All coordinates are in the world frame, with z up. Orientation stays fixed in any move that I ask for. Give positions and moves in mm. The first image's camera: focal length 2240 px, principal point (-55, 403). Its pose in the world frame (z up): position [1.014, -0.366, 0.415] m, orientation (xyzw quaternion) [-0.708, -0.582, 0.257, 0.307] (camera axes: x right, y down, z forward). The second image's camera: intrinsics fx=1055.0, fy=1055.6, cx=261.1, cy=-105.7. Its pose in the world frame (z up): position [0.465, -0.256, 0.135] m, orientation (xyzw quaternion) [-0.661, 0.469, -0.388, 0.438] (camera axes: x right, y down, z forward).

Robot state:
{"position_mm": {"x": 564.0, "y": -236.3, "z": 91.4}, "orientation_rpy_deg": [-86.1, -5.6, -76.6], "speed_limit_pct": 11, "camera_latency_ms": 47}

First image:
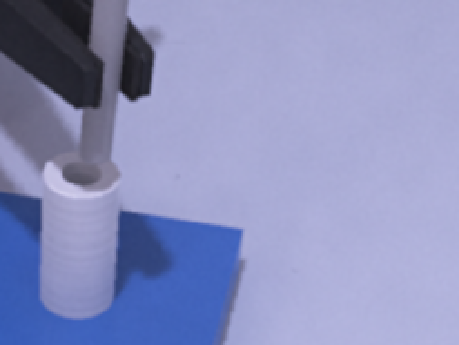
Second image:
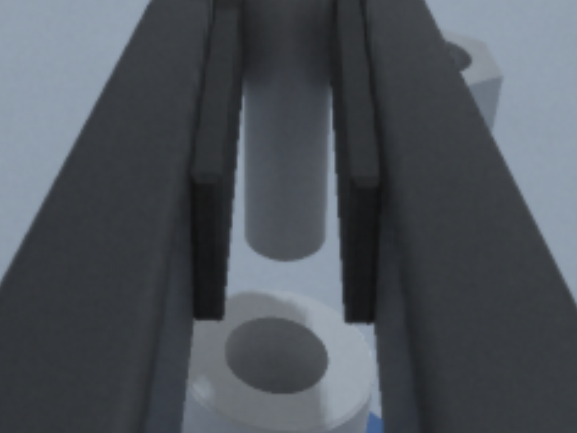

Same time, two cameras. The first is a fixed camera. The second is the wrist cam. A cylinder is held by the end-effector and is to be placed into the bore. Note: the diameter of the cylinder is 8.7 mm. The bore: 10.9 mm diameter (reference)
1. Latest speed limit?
11%
